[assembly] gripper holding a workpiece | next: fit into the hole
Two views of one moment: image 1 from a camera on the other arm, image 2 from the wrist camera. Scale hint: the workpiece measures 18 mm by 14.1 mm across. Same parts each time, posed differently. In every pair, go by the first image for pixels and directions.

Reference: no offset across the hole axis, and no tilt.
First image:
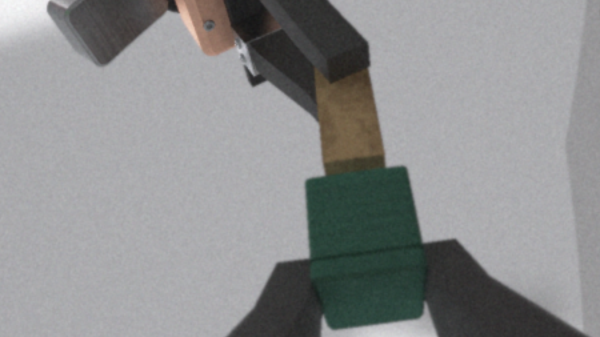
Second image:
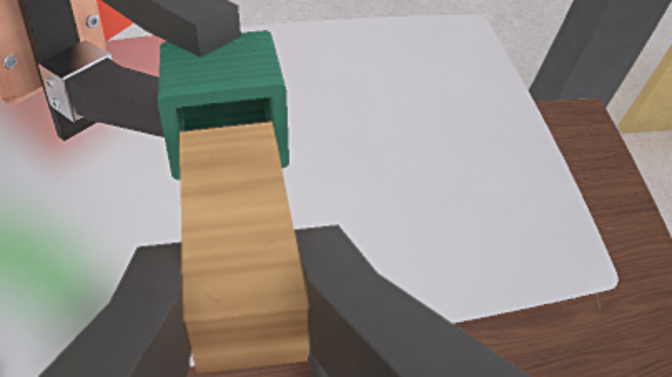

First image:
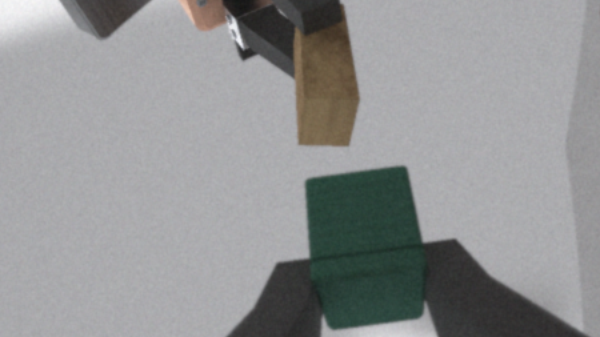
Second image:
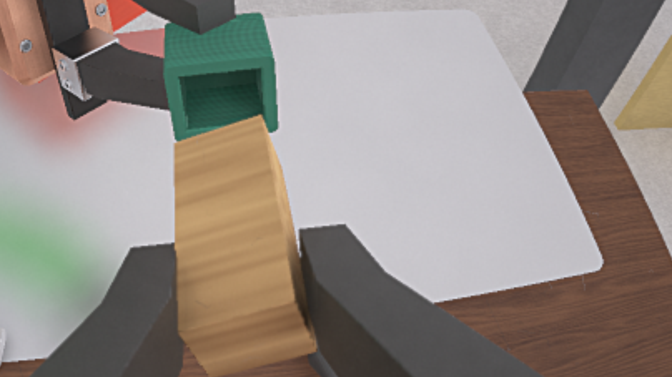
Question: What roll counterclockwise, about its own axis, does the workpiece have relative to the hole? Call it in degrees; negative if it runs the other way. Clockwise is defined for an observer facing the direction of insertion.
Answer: 14
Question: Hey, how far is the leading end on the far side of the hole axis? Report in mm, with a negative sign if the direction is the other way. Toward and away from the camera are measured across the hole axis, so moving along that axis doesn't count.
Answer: 0.1
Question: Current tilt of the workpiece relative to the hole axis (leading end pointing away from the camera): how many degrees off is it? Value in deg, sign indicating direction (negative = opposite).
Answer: 0
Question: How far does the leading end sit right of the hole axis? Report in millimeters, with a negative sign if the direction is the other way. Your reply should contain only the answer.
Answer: -5.4
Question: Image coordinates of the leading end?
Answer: [327, 123]

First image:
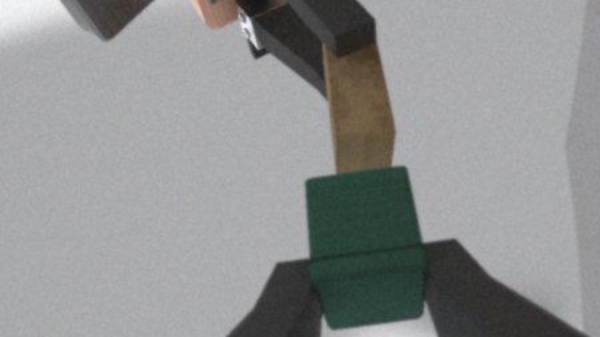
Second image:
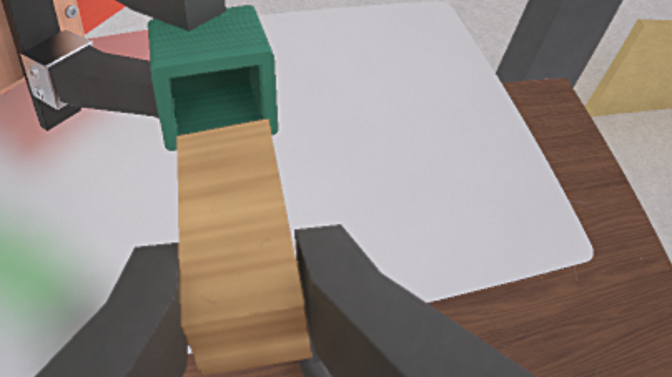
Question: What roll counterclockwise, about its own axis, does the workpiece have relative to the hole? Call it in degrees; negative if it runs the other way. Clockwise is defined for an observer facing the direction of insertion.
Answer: 6
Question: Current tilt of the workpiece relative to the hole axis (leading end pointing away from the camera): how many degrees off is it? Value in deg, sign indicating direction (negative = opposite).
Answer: 4
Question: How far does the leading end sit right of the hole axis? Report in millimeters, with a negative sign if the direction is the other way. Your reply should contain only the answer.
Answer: 2.8
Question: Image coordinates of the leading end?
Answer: [364, 156]

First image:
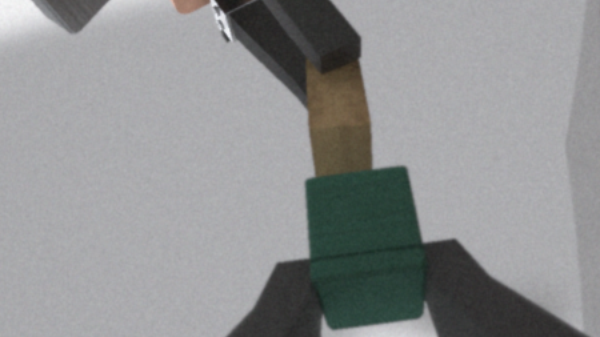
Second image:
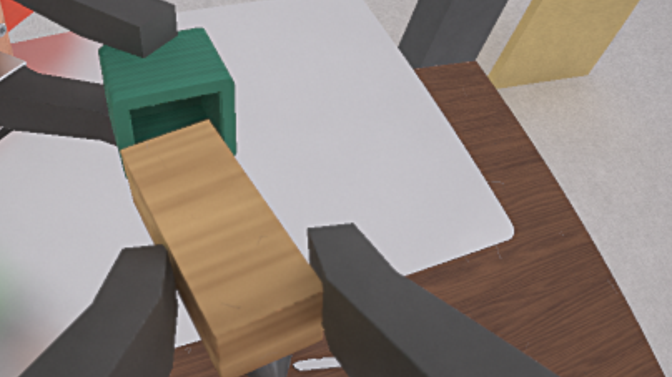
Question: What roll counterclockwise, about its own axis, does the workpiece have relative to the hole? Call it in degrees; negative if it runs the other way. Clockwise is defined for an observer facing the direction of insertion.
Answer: 3
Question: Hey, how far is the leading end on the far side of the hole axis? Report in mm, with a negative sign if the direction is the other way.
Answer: -4.3
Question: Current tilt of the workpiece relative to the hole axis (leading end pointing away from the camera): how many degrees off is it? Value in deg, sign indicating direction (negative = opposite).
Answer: -7
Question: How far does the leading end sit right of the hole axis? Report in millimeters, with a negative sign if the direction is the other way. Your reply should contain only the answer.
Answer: -2.6
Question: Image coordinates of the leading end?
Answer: [342, 155]

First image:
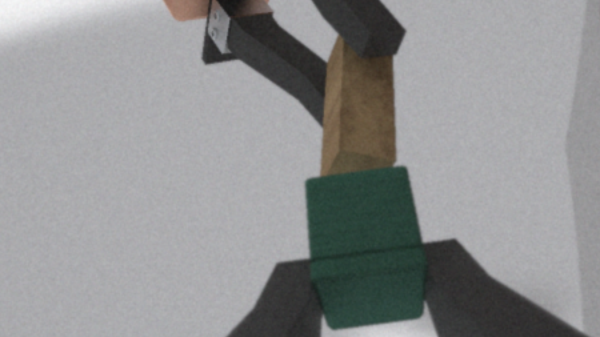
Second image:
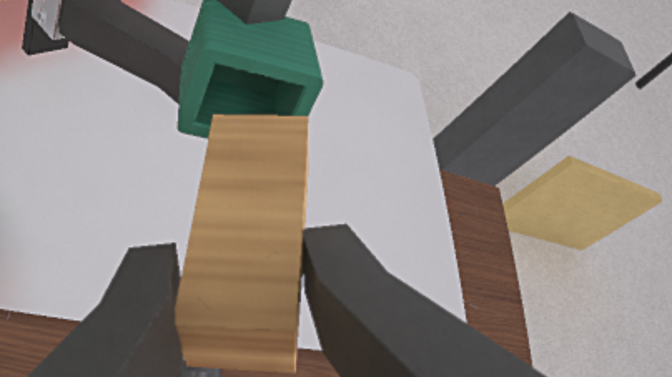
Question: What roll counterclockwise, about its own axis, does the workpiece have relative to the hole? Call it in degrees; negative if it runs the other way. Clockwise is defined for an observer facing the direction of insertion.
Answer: 22
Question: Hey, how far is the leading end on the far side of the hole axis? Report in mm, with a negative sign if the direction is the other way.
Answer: 2.3
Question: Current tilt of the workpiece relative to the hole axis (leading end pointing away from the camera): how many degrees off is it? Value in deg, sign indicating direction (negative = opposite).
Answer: 6
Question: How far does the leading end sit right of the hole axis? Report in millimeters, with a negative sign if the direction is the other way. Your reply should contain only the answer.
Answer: 0.0
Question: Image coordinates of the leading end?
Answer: [356, 175]
